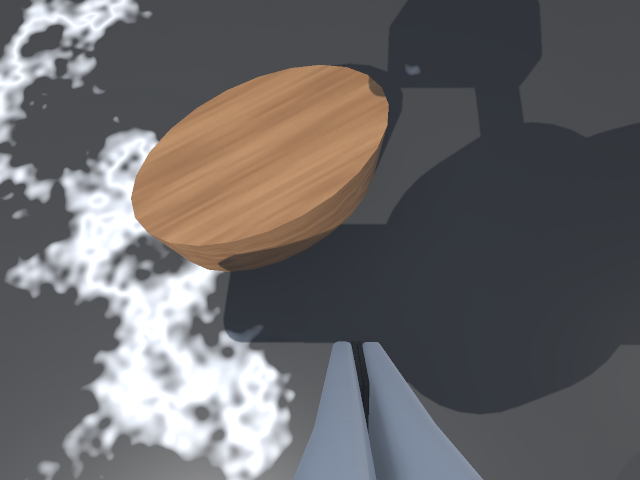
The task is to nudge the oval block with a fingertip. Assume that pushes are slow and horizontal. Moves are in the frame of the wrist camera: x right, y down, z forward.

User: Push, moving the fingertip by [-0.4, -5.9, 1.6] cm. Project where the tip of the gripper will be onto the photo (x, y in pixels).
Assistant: [340, 184]

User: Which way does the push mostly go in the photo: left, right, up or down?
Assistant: up

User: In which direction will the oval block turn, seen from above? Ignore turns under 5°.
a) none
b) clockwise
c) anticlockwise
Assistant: c

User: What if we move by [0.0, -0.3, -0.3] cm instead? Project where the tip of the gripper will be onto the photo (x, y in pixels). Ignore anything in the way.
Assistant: [356, 357]
